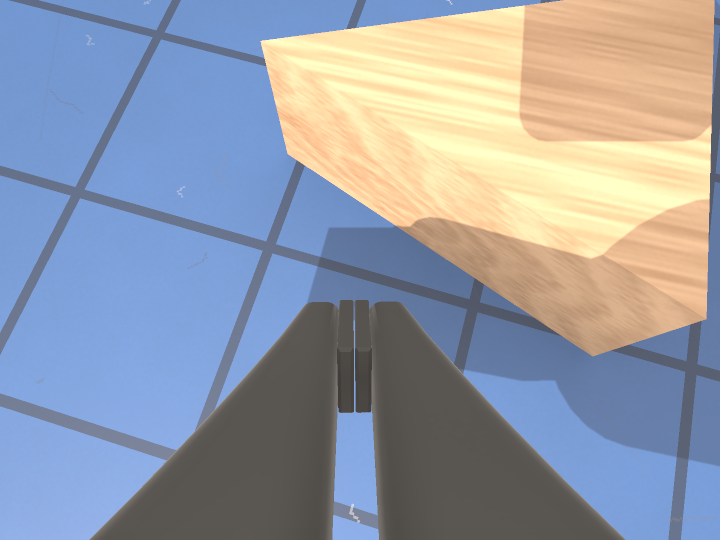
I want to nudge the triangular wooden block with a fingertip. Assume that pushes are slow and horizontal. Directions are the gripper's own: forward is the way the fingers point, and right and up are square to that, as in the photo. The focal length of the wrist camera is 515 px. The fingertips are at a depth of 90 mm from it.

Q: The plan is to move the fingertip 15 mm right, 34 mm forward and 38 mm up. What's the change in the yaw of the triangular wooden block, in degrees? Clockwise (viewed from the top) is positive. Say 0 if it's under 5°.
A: 34
